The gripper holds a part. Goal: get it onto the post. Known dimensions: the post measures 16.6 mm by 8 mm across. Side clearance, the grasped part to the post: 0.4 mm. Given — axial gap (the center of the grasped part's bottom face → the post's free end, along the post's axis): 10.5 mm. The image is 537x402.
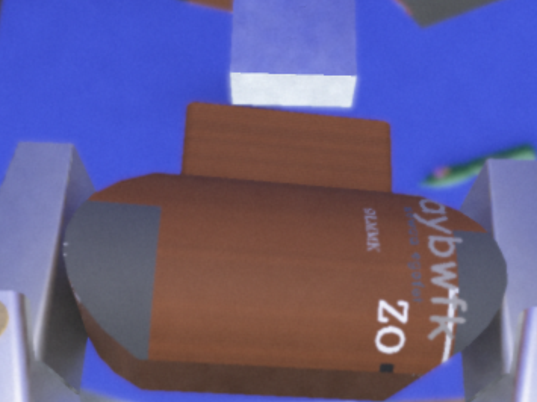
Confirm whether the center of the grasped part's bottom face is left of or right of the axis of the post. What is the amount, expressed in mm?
Left, 1 mm
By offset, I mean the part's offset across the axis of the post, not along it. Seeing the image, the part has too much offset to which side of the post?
The left
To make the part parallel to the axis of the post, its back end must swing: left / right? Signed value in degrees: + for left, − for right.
-1
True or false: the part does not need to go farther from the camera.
False
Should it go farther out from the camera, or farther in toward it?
Farther out from the camera, 5 mm.
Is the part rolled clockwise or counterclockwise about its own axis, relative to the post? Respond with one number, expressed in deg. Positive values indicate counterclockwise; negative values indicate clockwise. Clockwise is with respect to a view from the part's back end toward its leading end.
-7
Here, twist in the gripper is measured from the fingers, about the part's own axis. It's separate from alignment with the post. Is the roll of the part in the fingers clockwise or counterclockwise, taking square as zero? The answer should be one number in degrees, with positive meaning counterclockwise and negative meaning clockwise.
-7
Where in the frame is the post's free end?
[292, 90]
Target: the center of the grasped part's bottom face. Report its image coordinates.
[282, 140]
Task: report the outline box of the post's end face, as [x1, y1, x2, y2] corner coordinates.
[229, 72, 356, 107]
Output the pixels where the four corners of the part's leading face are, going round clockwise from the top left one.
[186, 99], [393, 119], [363, 175], [183, 159]
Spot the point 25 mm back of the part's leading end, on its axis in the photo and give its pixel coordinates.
[275, 338]
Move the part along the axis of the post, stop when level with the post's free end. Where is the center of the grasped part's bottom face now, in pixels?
[283, 69]
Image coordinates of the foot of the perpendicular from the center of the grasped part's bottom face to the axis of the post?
[291, 159]
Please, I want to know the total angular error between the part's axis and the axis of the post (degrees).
1°
